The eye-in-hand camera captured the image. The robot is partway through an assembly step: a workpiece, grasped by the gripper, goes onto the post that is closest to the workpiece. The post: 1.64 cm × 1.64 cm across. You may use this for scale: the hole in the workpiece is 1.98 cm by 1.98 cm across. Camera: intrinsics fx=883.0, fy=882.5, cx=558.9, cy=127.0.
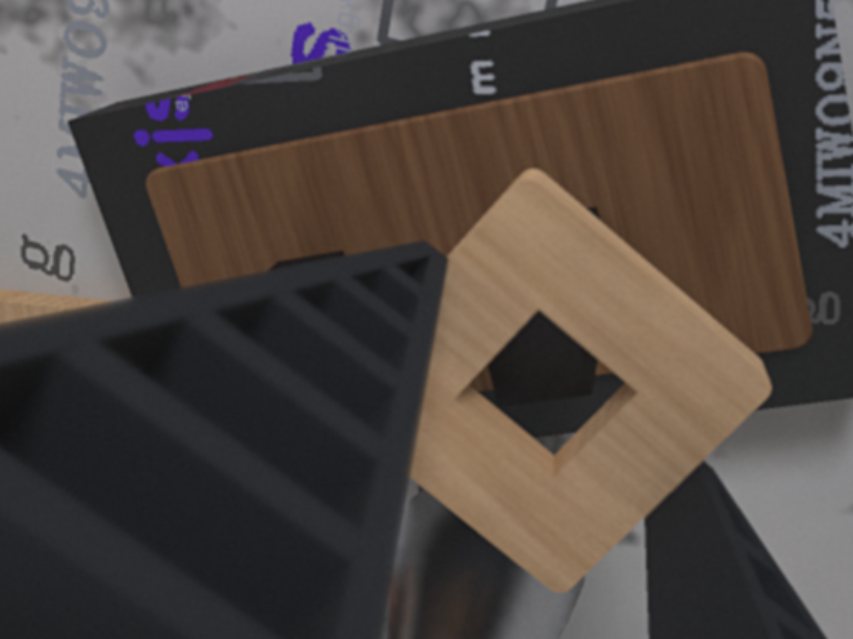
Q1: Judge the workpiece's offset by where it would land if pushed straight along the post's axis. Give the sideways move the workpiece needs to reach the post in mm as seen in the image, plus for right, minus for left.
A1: -3.1 mm
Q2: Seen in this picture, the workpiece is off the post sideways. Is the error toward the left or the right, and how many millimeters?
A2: Toward the right, 3.1 mm
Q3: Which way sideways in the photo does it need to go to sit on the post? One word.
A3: left
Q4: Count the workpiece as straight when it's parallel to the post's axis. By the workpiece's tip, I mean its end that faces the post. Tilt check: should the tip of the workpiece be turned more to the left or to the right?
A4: right
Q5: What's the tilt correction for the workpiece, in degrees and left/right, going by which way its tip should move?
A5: 3° right
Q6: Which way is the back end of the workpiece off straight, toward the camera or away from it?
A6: Toward the camera, by 5°.
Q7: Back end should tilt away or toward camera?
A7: away
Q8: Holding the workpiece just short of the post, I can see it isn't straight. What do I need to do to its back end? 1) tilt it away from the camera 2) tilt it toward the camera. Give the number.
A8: 1
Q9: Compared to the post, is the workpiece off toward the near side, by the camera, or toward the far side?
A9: Toward the near side, 1.8 mm.
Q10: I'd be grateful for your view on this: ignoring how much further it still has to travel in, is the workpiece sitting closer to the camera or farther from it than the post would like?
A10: closer
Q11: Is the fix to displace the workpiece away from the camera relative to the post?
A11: Yes
